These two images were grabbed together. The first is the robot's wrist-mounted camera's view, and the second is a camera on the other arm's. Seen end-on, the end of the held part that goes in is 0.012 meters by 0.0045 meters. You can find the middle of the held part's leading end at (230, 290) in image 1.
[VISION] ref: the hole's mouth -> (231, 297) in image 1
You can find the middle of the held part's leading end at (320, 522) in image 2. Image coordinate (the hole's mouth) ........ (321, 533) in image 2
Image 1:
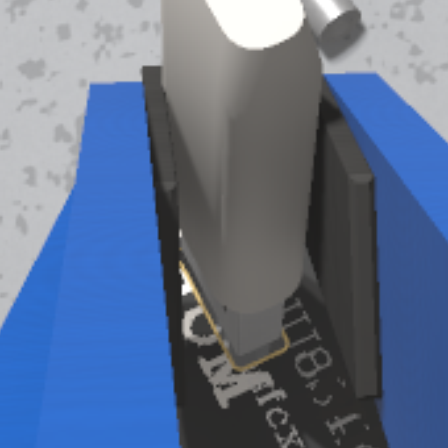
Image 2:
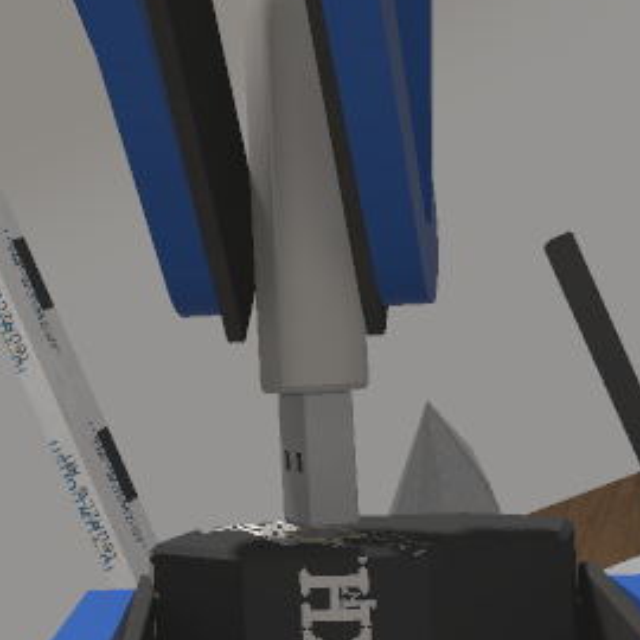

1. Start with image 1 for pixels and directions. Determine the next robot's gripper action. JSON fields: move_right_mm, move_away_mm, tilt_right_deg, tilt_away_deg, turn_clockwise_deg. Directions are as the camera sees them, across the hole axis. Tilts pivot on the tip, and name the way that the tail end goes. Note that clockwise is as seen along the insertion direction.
{"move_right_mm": 0.1, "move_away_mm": -0.2, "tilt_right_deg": 0, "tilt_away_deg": 0, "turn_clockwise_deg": 0}
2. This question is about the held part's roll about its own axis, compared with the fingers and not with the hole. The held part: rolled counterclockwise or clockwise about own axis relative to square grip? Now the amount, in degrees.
counterclockwise, 23.0°
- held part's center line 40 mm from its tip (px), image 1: (238, 74)
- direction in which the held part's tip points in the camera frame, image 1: [0.03, 0.64, 0.77]
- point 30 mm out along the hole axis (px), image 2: (305, 208)
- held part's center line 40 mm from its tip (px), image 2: (297, 92)
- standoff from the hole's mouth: 1.0 mm
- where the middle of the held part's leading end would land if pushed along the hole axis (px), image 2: (321, 533)
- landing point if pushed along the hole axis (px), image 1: (229, 295)
